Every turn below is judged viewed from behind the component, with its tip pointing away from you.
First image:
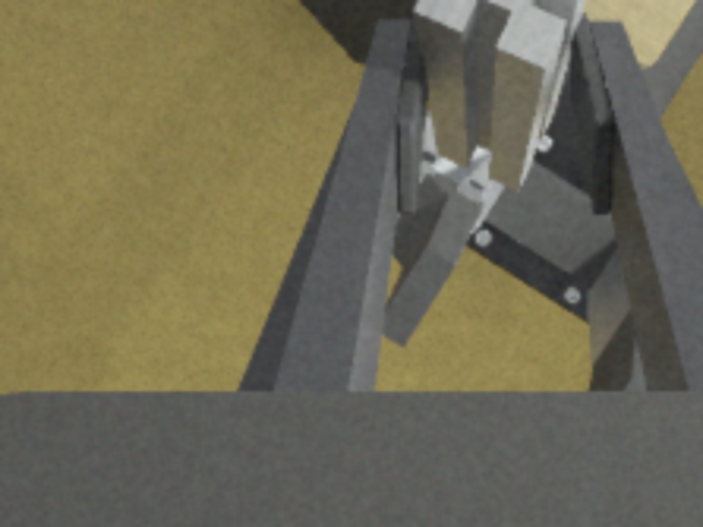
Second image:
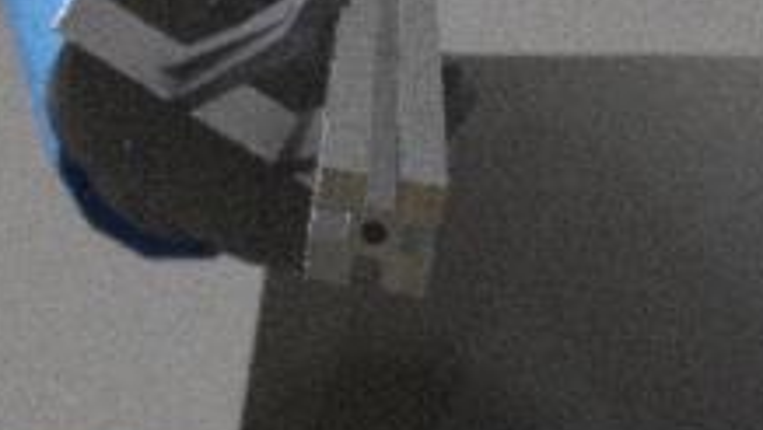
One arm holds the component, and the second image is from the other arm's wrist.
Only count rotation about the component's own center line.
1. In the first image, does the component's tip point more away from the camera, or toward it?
Away
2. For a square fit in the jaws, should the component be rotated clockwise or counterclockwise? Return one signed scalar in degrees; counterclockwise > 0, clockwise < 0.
24
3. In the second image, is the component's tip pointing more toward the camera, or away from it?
Toward
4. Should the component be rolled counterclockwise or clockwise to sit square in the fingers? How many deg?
24 deg counterclockwise
